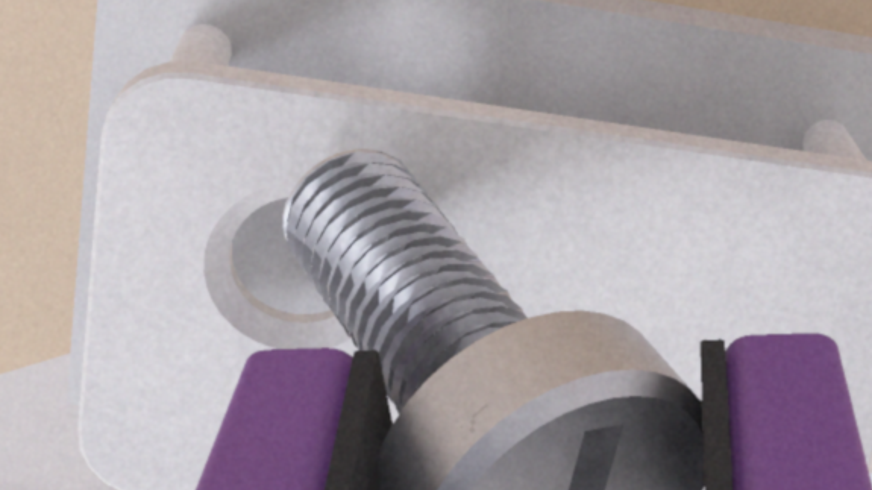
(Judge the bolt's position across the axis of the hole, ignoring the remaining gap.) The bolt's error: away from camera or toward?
Toward the camera.
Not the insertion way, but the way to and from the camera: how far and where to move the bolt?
8.4 mm farther from the camera
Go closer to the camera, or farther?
Farther.
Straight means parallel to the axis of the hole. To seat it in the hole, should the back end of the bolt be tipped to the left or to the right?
left
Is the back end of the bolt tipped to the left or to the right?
right
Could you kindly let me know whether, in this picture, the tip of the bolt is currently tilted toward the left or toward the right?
The tip is tilted toward the left.
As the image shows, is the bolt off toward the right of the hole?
Yes
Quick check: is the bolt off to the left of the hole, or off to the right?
It's off to the right.
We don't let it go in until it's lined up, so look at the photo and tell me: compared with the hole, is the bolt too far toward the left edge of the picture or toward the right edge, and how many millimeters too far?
Toward the right edge, 3.2 mm
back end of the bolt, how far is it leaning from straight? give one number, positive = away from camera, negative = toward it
+7°
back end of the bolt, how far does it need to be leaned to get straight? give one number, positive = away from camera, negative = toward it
-7°
